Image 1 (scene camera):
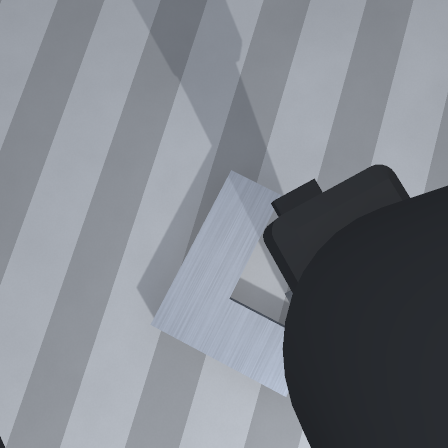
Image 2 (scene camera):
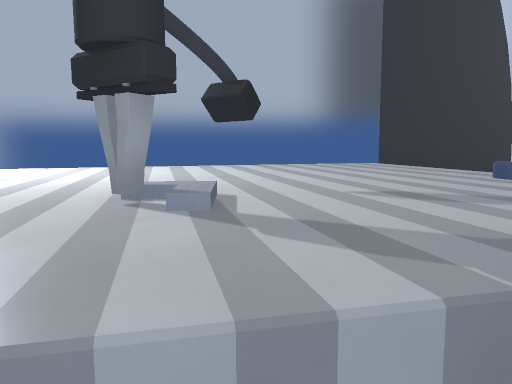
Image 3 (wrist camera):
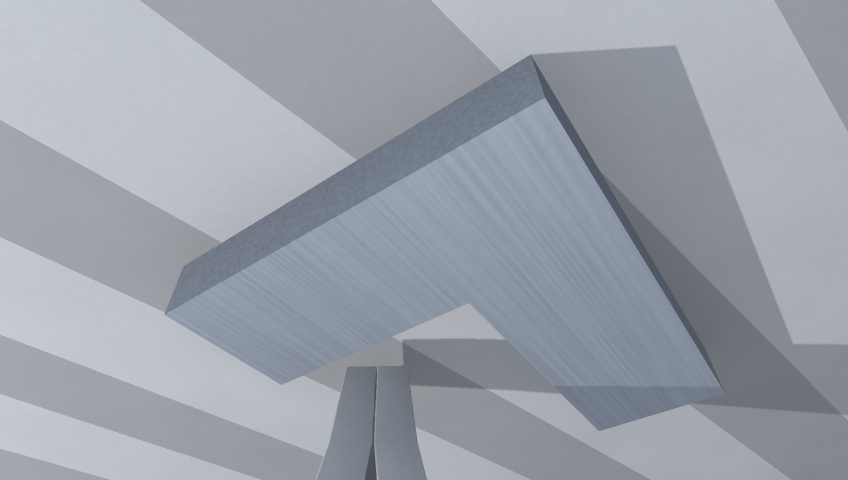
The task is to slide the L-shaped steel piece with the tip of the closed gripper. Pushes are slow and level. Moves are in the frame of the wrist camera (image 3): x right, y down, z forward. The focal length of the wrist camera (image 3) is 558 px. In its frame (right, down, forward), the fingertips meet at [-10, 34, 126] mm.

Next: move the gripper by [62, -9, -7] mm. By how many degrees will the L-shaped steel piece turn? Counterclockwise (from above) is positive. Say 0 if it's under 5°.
28

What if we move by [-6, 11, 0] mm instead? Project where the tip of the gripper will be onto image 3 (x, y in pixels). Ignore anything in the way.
[352, 436]
